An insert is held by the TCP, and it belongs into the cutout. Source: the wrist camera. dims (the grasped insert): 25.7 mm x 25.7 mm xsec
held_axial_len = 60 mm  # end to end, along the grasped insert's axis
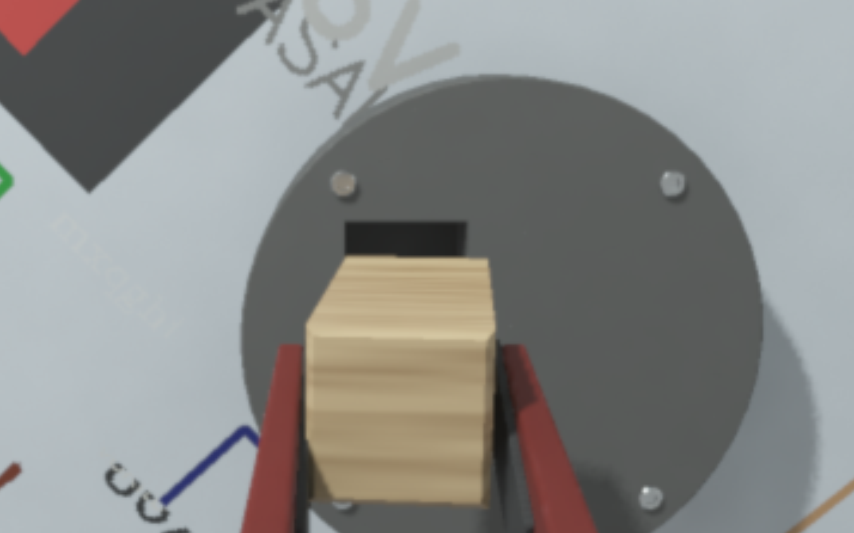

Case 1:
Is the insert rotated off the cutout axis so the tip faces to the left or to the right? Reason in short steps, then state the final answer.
Tip at (415, 325)
50 mm back along its center line: (402, 400)
If it were straight, that would be at (436, 402)
The difference has a component of 33.9 px to the left
At about 6.88 px/mm, that's 33.9 / 6.88 = 4.9 mm
Its rear end leans asin(4.9 / 50) = 6° that way, so its tip points to the right
Answer: right
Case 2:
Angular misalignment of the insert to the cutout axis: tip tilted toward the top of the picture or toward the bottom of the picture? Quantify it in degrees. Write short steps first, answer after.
Tip at (415, 325)
50 mm back along its center line: (402, 400)
If it were straight, that would be at (436, 402)
The difference has a component of 1.5 px toward the top of the picture
At about 6.59 px/mm, that's 1.5 / 6.59 = 0.2 mm
Its rear end leans asin(0.2 / 50) = 0° that way
Answer: 0°
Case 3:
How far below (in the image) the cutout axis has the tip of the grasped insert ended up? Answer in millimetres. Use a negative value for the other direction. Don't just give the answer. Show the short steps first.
Tip at (415, 325), cutout at (405, 281)
Gap along the axis ≈ 35.4 mm
Pushed straight in, it lands at (406, 288)
Its miss has a component of 6.8 px toward the bottom of the picture
Scale that way ≈ 4.57 px/mm
Offset = 6.8 / 4.57 = 1.5 mm
Answer: +1.5
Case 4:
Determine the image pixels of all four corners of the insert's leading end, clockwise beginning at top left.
(353, 262), (480, 264), (477, 387), (353, 383)
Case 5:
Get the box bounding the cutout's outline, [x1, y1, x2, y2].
[344, 220, 467, 340]
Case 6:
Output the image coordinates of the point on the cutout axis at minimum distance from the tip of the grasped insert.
(414, 317)
